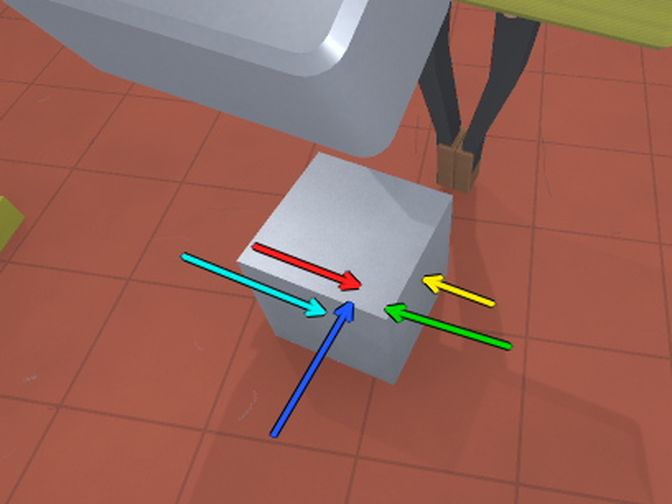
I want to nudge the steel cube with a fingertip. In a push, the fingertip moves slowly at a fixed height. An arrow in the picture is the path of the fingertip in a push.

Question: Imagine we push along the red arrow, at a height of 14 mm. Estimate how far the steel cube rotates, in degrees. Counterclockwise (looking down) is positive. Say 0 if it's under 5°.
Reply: 0
